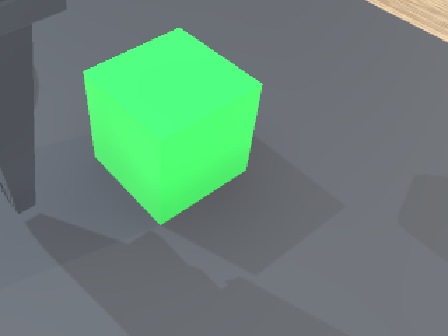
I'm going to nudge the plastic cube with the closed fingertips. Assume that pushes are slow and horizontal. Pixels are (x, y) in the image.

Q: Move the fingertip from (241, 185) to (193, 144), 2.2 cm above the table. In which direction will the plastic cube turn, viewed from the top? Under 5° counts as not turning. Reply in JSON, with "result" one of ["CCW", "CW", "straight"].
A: {"result": "straight"}
